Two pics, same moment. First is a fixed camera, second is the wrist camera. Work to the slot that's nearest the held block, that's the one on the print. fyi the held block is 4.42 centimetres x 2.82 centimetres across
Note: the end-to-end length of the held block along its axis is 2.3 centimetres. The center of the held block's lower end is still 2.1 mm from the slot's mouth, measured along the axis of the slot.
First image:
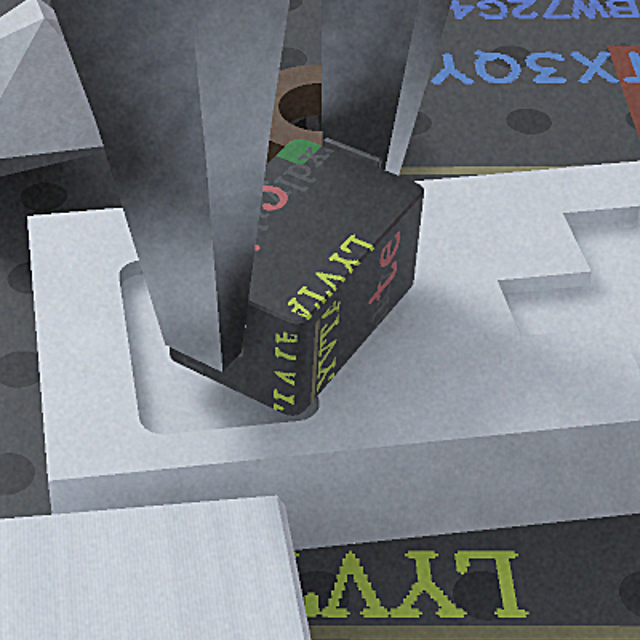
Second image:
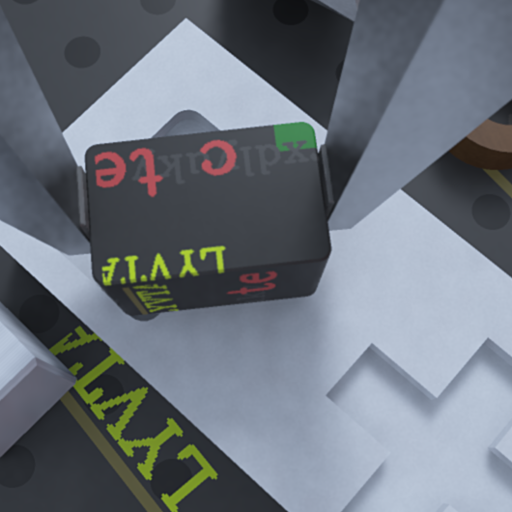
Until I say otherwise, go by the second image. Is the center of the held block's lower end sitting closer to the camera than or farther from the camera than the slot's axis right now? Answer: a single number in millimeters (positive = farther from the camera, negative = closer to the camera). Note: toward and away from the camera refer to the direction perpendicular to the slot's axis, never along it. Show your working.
The second image: bottom at (214, 247), slot at (166, 211)
The first image: bottom at (294, 318), slot at (214, 335)
Let g be the gap along the axis, d the offset away from the second image's camera, and s the offset to the right in the second image
s ≈ 8.9 mm
In the second image it looks -10.4 mm out along the axis: 0.46 g + 0.88 d - 0.07 s = -10.4
In the first image it looks 3.1 mm out along the axis: 0.74 g + 0.31 d + 0.6 s = 3.1
Solving: g = 2.1 mm, d = -12.2 mm
So: -12.2
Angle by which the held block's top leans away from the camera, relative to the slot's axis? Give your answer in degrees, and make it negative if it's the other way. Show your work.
If it were straight, the held block would be seen about 23° from end-on
It's seen about 22° from end-on
Its top leans 23 - 22 = 1° closer to the camera, so its bottom points farther from the camera
So: -1
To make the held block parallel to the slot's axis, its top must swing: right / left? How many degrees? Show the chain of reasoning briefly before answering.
Bottom at (214, 247)
20 mm back along its center line: (206, 207)
If it were straight, that would be at (208, 205)
The difference has a component of 2.3 px left
At about 5.22 px/mm, that's 2.3 / 5.22 = 0.4 mm
Its top leans asin(0.4 / 20) = 1° that way, so its bottom points right
So: right, 1°
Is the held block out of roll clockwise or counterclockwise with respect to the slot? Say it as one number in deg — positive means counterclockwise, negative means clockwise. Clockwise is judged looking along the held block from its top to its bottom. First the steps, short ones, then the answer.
Across its bottom, its midline runs from (120, 257) to (308, 236)
Matched to the slot, that would run from (148, 315) to (277, 181)
So it's rolled about 42° clockwise
So: -42
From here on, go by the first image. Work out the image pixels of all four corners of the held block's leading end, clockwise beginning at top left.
(292, 230), (414, 281), (295, 419), (167, 358)
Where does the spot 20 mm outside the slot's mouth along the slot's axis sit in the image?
(213, 252)
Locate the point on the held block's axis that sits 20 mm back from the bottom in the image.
(298, 236)
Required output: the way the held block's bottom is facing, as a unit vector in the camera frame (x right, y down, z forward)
[0.02, 0.71, 0.70]
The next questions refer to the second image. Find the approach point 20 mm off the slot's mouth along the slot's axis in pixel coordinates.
(152, 164)
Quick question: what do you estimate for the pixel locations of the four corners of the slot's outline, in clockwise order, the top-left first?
(45, 239), (187, 102), (285, 184), (144, 329)
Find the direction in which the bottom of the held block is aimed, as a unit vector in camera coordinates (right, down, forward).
[0.02, 0.17, 0.99]
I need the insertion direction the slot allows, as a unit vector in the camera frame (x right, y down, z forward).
[0.00, 0.19, 0.98]
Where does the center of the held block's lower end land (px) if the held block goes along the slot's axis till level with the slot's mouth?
(214, 250)
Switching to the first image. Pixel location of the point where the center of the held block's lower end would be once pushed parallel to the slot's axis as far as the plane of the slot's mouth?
(293, 327)
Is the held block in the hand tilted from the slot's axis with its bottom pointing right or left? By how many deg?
0°
